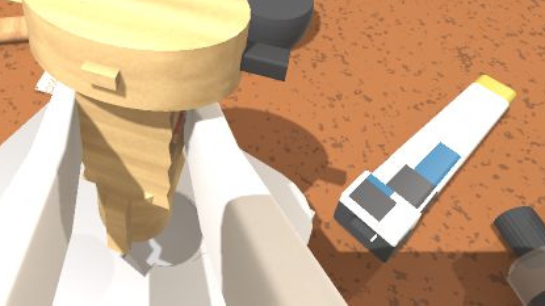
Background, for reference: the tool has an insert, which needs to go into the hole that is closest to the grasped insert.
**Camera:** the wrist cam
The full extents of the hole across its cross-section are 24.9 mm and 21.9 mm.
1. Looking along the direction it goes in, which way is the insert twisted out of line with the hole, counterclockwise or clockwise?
It's twisted 18° counterclockwise out of line.

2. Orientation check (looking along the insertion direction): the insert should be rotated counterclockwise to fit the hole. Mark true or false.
False

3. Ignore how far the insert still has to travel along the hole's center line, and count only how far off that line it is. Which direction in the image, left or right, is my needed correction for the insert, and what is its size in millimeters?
Right, 7.6 mm

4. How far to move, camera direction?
3.5 mm away from the camera.

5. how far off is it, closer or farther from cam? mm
closer, 3.5 mm

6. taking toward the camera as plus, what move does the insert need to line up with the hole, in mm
-3.5 mm
